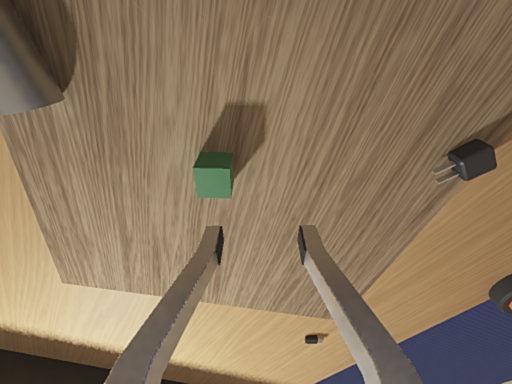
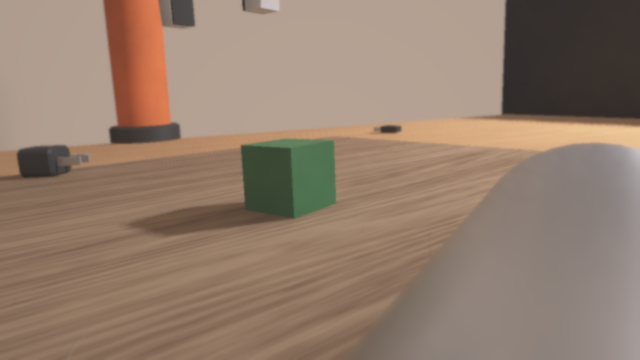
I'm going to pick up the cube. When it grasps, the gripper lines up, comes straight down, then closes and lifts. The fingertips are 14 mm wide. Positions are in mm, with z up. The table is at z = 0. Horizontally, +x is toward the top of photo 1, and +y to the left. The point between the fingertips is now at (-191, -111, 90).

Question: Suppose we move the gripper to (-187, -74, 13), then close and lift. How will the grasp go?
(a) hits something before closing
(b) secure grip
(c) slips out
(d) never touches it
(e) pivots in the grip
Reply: b

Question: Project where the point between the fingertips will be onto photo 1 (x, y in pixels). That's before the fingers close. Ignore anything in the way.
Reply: (220, 168)

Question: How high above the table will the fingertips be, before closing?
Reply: 13 mm
